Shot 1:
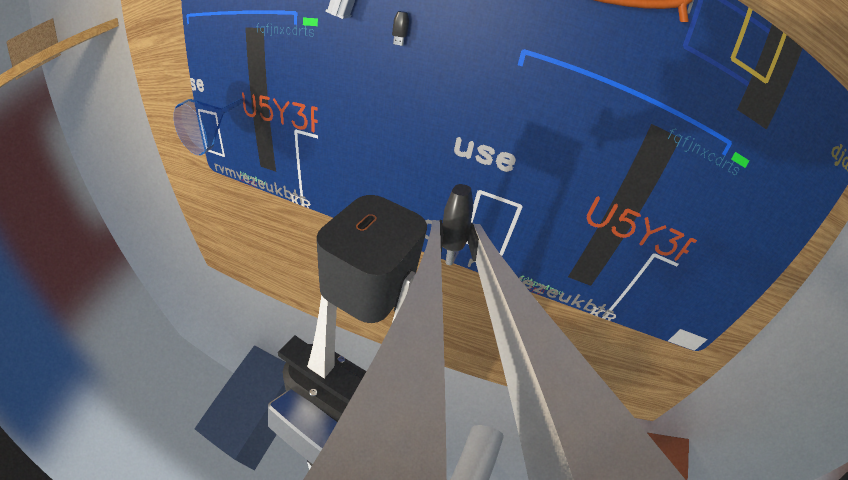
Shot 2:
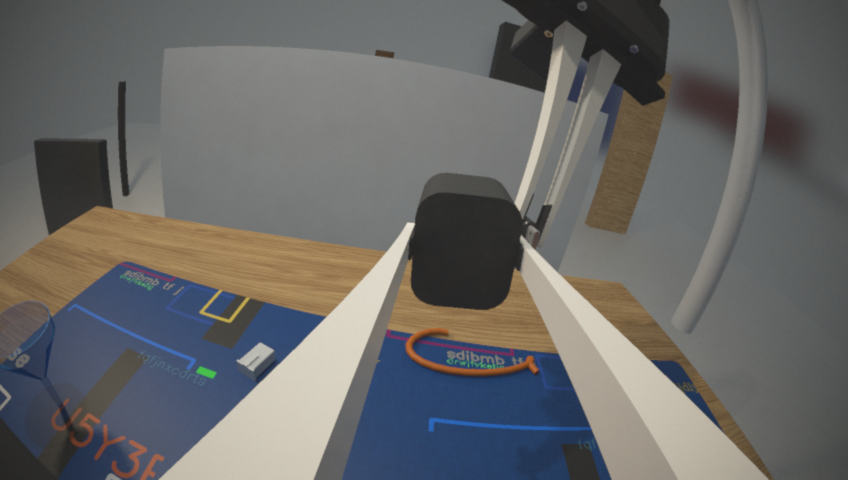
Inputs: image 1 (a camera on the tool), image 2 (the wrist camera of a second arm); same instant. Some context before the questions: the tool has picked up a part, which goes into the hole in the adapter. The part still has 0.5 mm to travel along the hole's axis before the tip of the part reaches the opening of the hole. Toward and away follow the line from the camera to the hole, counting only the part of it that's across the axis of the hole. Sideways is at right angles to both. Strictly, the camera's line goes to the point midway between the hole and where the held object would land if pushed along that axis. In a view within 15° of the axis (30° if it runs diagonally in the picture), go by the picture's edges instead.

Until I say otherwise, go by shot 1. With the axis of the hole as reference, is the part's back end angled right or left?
Left

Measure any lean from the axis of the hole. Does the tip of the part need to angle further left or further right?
Further left

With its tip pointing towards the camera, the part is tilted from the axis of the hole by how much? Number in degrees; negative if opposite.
6

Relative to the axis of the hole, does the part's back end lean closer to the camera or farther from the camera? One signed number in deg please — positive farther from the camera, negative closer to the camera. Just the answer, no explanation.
6

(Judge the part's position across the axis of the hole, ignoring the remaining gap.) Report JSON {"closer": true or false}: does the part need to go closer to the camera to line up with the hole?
{"closer": false}

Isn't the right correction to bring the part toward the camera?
No

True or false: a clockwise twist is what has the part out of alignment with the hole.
False

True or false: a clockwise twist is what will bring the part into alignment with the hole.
True

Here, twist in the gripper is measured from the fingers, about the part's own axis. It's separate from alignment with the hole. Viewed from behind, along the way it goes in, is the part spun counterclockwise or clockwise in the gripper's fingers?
clockwise

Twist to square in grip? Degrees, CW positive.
-18°

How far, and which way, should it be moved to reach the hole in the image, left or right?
31.2 mm left

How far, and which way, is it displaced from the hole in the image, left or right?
31.2 mm right
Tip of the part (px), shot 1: [452, 258]
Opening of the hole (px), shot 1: [366, 222]
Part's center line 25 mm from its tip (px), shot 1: [461, 192]
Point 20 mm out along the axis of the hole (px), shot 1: [371, 175]
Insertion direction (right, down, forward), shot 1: [-0.18, 0.71, 0.68]
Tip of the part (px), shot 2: [535, 241]
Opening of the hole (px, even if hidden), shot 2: [449, 226]
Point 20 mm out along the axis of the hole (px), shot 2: [449, 210]
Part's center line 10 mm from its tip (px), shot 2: [525, 233]
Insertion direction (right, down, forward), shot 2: [-0.07, 0.38, -0.92]
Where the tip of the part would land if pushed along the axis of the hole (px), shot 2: [535, 242]
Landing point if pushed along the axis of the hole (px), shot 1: [451, 259]

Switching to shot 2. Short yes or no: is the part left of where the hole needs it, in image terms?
No

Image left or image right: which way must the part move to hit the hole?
Image left
